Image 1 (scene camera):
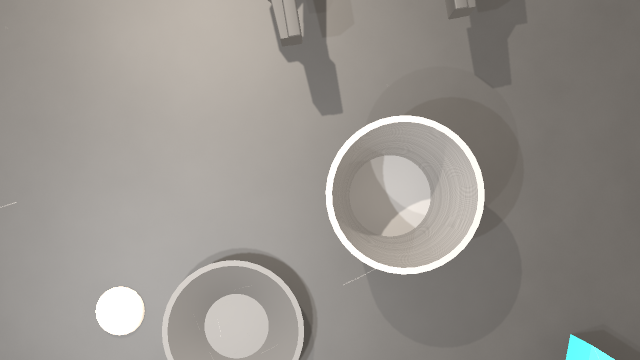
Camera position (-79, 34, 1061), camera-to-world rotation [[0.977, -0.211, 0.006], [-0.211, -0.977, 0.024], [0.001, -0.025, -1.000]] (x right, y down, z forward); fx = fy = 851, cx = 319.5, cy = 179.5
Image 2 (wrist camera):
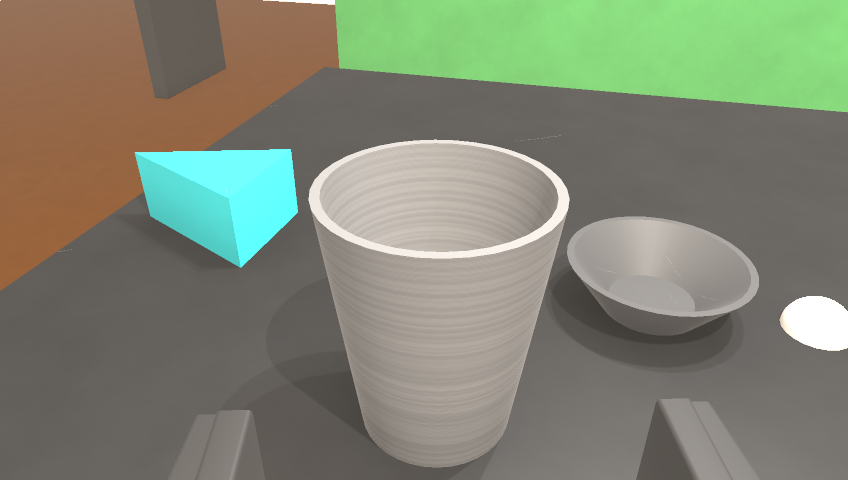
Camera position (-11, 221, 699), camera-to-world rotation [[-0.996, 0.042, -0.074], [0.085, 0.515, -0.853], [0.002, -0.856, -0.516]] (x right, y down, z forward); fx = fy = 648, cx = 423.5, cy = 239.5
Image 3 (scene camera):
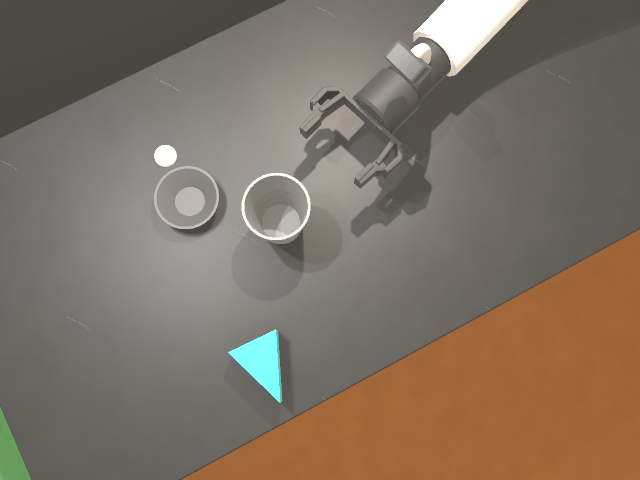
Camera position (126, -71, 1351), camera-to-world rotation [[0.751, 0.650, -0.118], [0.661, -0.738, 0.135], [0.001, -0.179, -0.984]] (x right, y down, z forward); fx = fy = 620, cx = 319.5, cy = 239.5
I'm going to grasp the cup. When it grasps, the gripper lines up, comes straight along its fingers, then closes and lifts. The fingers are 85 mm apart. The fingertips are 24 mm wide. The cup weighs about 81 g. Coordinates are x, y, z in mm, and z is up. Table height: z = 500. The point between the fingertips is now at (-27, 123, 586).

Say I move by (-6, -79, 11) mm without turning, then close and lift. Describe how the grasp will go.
It's held firmly, and lifts cleanly.

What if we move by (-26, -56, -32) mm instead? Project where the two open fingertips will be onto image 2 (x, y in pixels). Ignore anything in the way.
(377, 377) and (639, 371)
